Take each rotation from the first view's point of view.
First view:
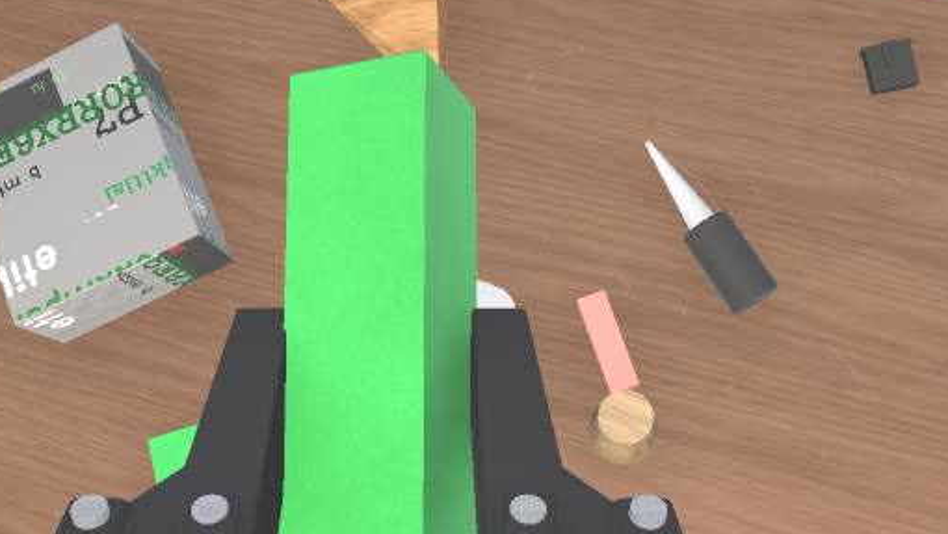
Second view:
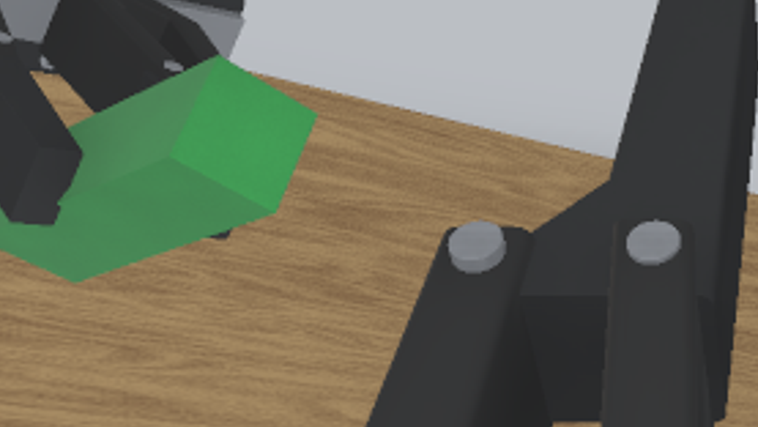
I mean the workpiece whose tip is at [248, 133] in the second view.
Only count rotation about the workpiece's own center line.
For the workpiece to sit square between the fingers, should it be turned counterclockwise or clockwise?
clockwise

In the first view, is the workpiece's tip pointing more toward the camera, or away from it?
away

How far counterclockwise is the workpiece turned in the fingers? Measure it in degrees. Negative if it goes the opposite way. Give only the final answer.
22
